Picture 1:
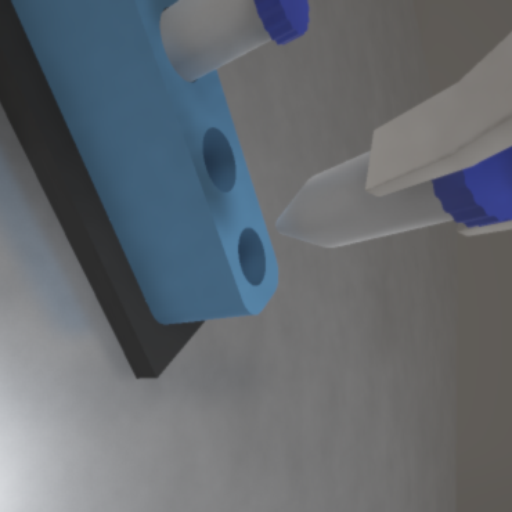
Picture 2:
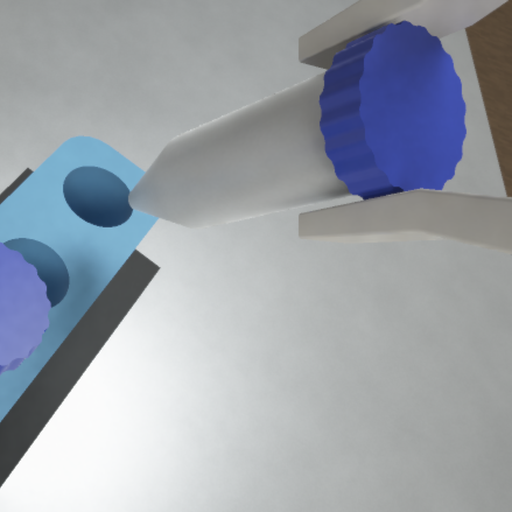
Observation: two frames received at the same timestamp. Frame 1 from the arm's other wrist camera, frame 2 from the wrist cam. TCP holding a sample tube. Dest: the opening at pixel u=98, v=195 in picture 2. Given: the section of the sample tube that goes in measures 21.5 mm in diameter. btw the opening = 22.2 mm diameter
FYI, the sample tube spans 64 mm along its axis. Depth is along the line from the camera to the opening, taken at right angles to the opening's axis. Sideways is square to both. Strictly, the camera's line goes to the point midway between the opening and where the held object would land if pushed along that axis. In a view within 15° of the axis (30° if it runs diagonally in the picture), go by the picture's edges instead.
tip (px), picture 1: [282, 225]
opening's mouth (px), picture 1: [252, 256]
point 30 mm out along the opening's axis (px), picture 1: [334, 240]
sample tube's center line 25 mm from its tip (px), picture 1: [343, 205]
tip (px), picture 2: [136, 199]
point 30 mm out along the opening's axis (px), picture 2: [149, 119]
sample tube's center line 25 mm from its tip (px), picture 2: [214, 174]
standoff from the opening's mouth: 18.4 mm
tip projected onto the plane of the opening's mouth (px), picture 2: [105, 240]
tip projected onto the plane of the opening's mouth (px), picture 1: [232, 237]

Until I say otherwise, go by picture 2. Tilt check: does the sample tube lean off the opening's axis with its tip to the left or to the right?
left

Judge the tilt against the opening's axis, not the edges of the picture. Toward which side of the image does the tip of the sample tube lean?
Left

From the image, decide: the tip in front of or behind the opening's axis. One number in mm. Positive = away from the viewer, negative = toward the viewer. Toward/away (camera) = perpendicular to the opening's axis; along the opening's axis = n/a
-12.7

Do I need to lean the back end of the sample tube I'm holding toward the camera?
No.

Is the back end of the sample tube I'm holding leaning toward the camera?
Yes.

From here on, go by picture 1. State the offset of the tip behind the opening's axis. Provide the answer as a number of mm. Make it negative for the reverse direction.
-13.1

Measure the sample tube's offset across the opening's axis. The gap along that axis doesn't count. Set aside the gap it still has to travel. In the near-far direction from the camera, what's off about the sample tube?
It's too near the camera.
